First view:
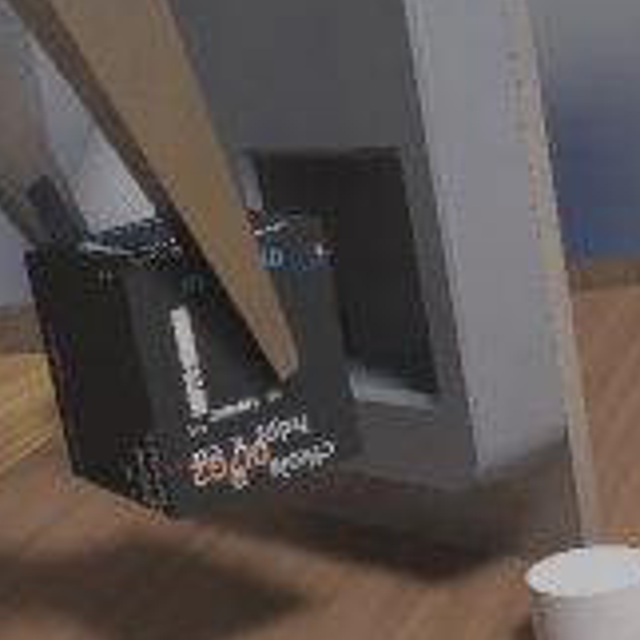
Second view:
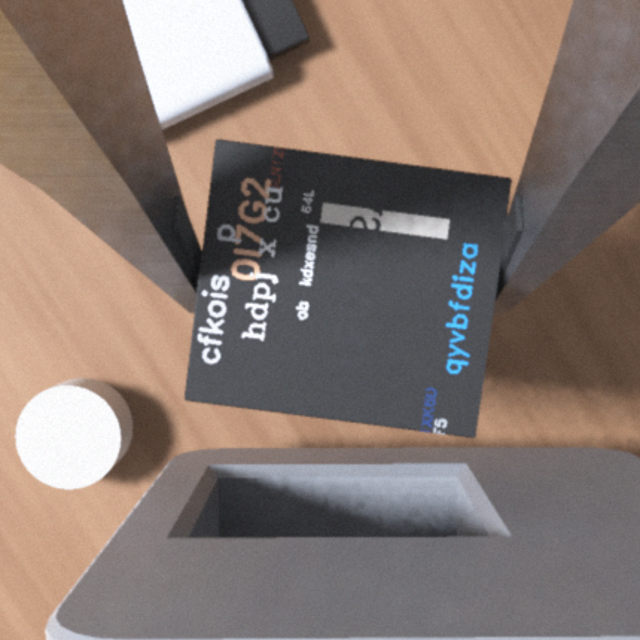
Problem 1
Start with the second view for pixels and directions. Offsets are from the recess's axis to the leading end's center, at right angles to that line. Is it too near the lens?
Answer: No
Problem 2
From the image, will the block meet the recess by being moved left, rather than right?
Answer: No
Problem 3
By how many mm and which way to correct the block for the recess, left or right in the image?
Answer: 1.0 mm right
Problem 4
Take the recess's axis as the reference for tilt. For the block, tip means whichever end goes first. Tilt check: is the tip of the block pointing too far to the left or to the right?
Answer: left
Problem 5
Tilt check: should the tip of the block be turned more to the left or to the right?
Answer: right
